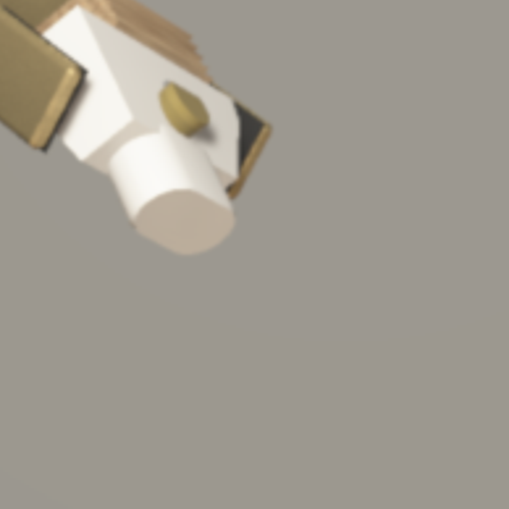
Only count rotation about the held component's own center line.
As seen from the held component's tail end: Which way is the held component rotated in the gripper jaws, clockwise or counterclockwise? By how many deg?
counterclockwise, 8°

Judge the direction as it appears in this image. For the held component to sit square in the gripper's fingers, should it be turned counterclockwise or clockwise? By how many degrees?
counterclockwise, 8°

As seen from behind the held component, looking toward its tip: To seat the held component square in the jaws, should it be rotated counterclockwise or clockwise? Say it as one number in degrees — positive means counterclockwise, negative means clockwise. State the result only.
-8
